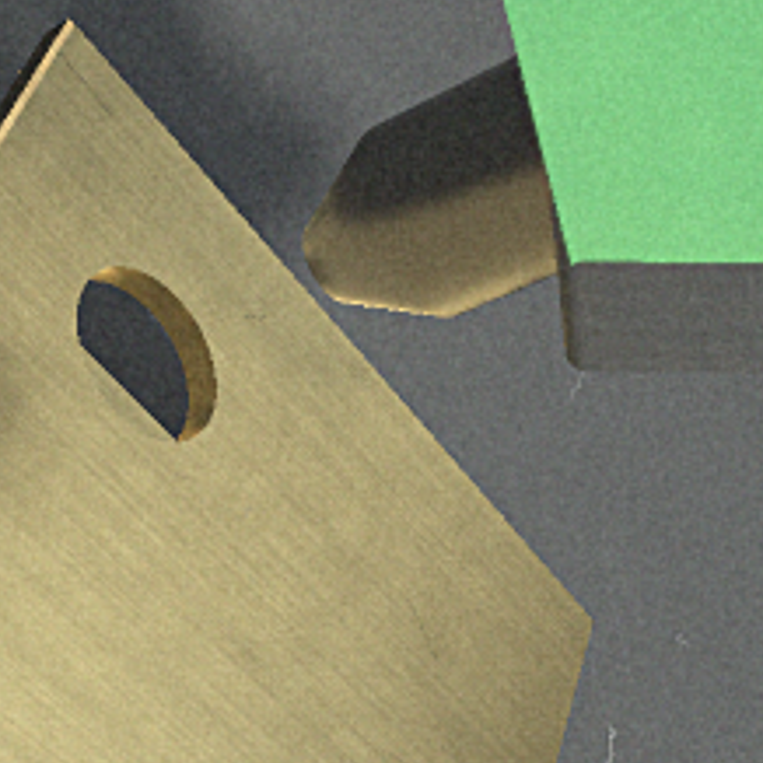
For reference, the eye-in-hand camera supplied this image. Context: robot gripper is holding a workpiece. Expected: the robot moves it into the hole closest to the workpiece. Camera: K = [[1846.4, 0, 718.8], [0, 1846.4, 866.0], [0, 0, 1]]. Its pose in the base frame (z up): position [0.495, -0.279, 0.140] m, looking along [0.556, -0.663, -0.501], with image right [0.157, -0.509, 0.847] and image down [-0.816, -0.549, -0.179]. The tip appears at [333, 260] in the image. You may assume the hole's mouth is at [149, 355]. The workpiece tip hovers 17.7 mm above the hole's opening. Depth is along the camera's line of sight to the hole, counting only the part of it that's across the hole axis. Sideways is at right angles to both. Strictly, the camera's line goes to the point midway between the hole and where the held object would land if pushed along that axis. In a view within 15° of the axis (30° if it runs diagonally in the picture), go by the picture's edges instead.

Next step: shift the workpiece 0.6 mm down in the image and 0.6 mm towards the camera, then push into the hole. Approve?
Yes. It's already straight, so go ahead.
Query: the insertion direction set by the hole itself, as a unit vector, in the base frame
[0.00, 0.00, -1.00]
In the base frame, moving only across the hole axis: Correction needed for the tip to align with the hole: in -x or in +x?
-x
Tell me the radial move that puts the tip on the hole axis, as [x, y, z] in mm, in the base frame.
[-0.8, -0.3, 0.0]
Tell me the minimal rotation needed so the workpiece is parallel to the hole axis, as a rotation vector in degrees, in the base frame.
[0, 0, 0]
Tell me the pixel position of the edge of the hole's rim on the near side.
[93, 381]
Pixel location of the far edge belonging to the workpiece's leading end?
[355, 250]
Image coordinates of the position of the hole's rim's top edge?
[103, 269]
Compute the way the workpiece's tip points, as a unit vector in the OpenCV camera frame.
[-0.85, 0.17, 0.50]
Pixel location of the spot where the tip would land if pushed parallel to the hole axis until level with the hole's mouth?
[150, 345]
